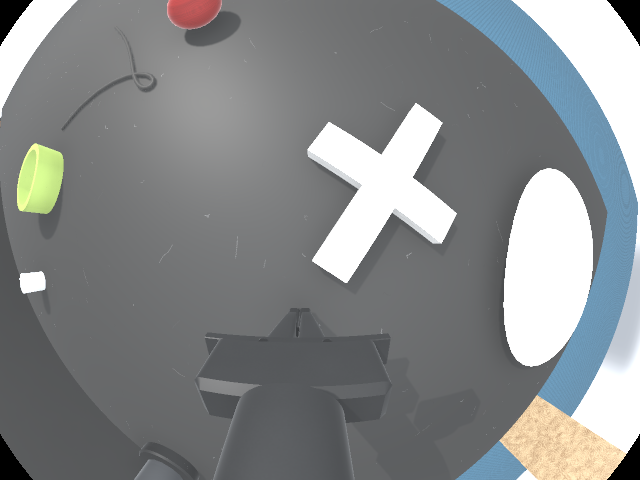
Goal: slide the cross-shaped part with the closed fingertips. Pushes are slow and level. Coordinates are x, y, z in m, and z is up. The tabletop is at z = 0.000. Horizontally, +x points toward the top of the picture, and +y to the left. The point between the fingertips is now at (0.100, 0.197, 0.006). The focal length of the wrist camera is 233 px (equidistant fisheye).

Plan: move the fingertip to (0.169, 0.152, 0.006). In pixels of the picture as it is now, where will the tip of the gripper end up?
(360, 220)

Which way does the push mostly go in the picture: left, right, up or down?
up

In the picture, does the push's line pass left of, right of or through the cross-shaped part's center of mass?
Through it

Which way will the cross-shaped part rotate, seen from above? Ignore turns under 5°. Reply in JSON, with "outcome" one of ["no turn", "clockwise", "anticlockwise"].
{"outcome": "no turn"}

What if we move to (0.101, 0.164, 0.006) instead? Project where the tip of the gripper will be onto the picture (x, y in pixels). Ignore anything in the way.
(343, 310)

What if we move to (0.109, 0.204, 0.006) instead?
(290, 301)

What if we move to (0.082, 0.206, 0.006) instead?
(289, 334)
